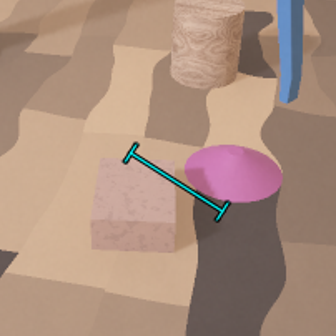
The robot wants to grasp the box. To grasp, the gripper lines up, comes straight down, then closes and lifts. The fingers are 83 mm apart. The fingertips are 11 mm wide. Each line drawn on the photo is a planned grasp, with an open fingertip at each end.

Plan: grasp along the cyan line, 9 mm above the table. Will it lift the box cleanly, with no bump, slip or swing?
No
